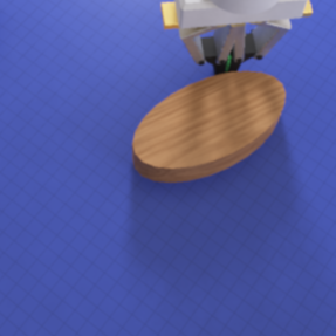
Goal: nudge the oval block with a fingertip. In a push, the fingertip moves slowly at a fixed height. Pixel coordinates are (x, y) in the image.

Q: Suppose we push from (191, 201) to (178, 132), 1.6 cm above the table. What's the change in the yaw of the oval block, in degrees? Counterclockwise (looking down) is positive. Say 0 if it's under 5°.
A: -24
